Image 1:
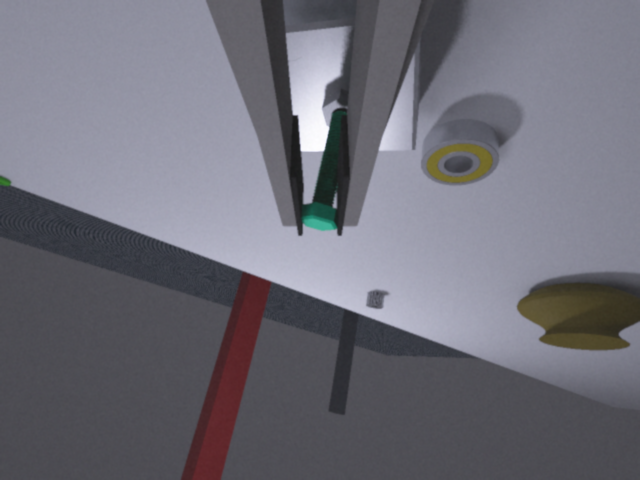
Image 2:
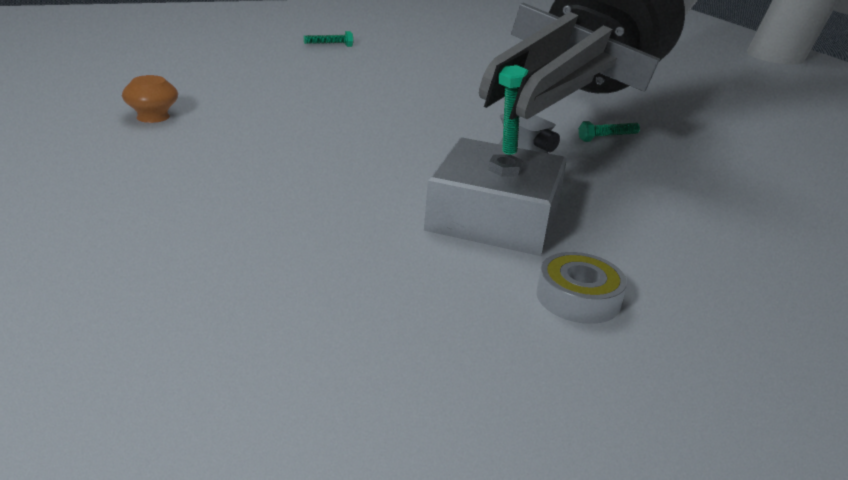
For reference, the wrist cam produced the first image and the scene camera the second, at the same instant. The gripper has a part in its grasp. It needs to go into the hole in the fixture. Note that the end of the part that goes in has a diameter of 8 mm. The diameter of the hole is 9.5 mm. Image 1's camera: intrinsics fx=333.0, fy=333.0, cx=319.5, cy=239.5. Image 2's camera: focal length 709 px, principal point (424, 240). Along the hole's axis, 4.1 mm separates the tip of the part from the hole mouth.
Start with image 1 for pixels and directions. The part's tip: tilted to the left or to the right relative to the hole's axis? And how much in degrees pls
0°
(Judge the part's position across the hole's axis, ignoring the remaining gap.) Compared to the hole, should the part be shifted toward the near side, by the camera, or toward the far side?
Toward the far side, 3.6 mm.
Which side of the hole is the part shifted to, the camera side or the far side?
The camera side, 3.6 mm.
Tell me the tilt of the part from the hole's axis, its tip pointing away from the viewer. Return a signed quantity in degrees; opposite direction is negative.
-10
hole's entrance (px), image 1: (343, 116)
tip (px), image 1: (341, 117)
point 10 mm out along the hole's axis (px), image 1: (339, 136)
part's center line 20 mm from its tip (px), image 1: (331, 163)
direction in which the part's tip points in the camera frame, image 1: [0.20, -0.95, 0.26]
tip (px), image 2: (509, 150)
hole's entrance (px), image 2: (506, 160)
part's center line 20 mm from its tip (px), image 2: (511, 116)
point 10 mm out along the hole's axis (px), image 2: (508, 142)
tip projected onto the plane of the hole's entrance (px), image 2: (508, 158)
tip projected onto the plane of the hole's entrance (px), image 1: (343, 109)
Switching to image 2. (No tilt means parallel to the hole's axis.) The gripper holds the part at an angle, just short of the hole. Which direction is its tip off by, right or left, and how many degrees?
Right, 5 degrees
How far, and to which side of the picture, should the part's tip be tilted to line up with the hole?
5° to the left
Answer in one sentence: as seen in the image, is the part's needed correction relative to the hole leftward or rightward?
Its needed correction is leftward.
